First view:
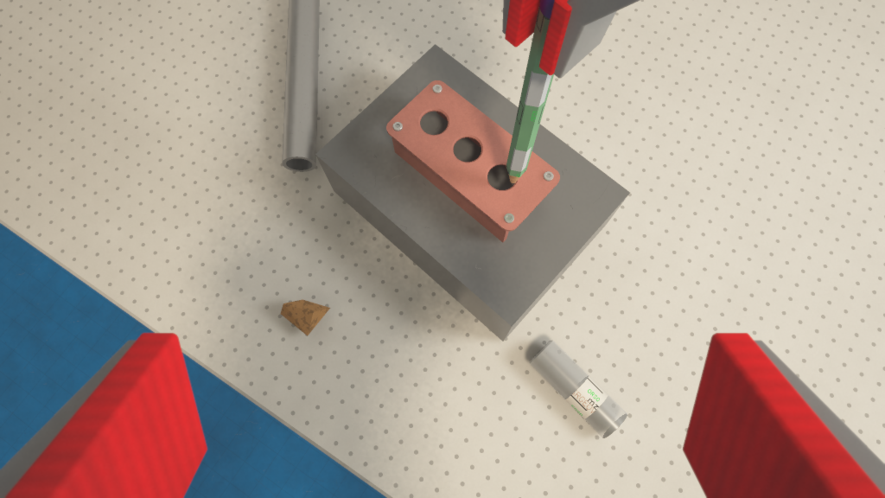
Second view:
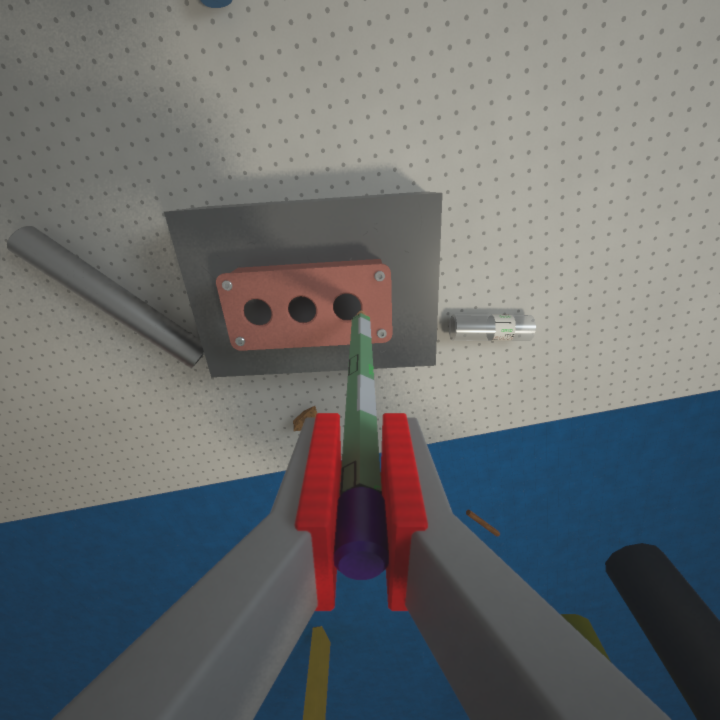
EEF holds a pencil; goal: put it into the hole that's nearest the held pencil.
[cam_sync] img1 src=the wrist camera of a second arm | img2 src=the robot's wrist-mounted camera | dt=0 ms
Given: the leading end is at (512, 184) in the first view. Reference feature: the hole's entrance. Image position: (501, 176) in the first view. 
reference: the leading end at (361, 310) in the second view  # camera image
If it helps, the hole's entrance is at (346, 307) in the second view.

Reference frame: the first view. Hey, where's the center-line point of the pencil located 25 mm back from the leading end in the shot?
(518, 160)
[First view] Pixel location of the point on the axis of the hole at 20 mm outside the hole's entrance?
(505, 157)
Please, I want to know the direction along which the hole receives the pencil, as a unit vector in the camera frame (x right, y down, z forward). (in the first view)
[0.02, 0.31, 0.95]
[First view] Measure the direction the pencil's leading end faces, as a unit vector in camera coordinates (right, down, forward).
[0.02, 0.31, 0.95]
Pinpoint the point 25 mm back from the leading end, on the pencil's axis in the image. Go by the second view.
(361, 328)
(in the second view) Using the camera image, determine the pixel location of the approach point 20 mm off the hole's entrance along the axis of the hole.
(345, 321)
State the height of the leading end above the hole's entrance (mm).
2.5
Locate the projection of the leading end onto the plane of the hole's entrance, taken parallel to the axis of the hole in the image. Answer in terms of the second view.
(361, 309)
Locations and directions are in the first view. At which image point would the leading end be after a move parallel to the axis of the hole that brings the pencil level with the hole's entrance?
(511, 186)
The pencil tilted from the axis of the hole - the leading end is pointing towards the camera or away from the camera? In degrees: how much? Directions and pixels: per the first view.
0°
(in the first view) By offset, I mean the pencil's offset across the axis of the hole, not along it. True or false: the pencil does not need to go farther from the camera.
False
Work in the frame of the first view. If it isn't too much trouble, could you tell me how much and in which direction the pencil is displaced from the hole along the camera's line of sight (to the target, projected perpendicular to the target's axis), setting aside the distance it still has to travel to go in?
4.4 mm toward the camera
